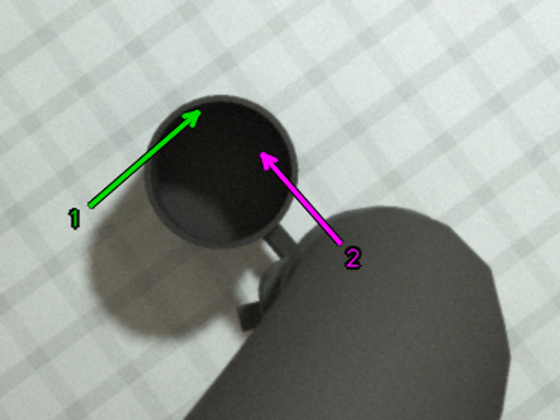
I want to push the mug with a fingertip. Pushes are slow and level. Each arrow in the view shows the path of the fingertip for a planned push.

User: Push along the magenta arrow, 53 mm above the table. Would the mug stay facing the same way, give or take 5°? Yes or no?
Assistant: No
